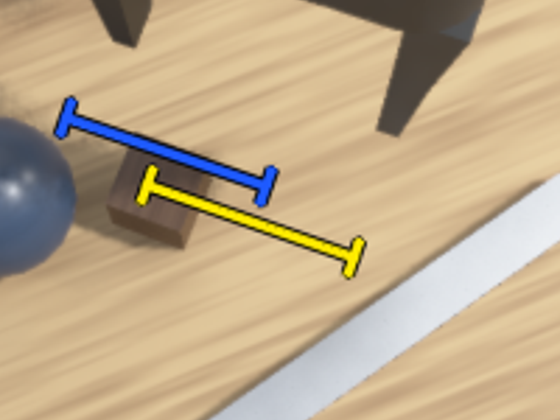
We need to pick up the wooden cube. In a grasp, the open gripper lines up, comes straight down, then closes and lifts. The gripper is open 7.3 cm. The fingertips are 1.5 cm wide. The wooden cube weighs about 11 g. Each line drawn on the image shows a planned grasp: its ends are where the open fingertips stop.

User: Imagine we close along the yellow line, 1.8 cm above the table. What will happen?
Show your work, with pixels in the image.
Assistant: Open fingertips: (147, 185) and (353, 257)
Way in: a finger hits the wooden cube at (139, 194).
Answer: A finger hits the wooden cube on the way in.
